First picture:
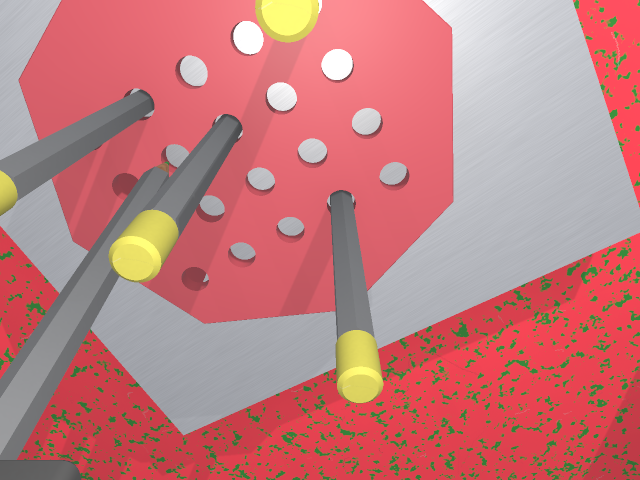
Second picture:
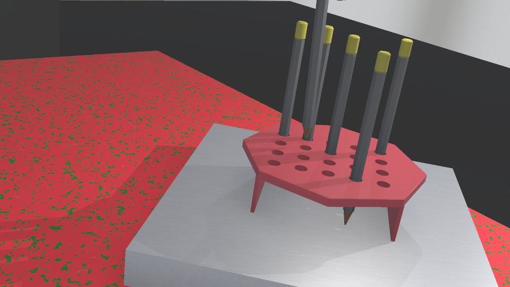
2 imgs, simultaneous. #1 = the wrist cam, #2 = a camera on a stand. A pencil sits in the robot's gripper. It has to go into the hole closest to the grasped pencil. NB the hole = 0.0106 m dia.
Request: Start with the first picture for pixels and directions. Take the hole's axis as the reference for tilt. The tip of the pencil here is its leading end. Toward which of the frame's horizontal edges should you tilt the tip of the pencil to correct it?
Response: Toward the bottom edge

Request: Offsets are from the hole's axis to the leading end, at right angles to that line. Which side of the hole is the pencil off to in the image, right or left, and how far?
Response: Left, 1 mm
